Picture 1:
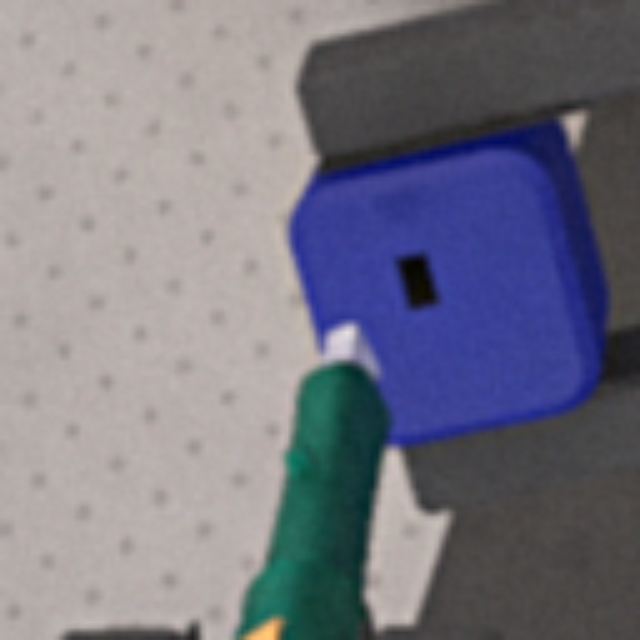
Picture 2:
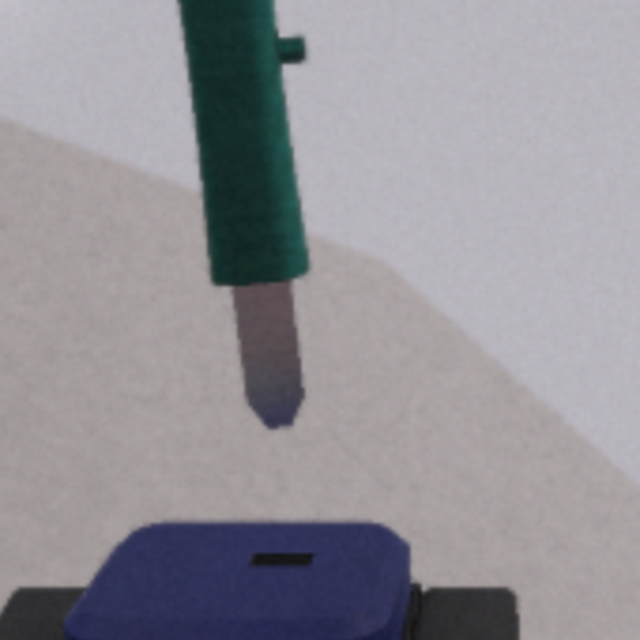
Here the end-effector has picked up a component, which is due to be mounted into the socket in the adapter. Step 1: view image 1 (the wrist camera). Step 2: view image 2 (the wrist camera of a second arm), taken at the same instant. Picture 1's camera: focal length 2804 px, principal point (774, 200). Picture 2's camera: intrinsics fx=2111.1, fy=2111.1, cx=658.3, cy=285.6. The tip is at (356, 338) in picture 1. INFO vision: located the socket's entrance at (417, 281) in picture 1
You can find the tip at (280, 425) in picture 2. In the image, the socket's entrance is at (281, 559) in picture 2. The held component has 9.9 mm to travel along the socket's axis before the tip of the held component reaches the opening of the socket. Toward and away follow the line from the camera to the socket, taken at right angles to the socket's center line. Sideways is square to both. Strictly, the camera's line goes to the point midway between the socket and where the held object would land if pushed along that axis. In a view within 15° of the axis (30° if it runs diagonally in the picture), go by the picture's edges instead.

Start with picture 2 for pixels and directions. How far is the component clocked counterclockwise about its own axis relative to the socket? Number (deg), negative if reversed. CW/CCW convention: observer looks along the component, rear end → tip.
8.6

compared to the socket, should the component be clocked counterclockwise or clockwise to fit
clockwise
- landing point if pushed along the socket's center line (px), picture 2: (285, 541)
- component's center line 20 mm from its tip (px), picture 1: (337, 448)

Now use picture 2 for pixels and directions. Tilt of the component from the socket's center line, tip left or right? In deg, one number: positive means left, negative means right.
-4.2

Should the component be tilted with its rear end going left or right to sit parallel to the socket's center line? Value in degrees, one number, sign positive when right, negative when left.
4.2

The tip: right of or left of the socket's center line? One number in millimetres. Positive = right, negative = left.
0
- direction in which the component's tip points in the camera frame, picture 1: [-0.07, -0.37, 0.93]
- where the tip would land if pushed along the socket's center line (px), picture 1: (373, 295)

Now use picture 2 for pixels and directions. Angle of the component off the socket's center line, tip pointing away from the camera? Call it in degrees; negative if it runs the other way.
2.6

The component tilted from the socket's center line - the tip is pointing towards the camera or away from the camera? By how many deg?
2.6° away
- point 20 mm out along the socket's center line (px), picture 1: (385, 370)
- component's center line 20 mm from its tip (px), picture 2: (249, 185)
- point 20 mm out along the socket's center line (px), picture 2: (270, 317)

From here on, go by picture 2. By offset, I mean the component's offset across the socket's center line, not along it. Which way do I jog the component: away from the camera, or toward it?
toward

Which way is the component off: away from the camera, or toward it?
away

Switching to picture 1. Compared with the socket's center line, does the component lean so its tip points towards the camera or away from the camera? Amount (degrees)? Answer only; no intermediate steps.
1.2° towards
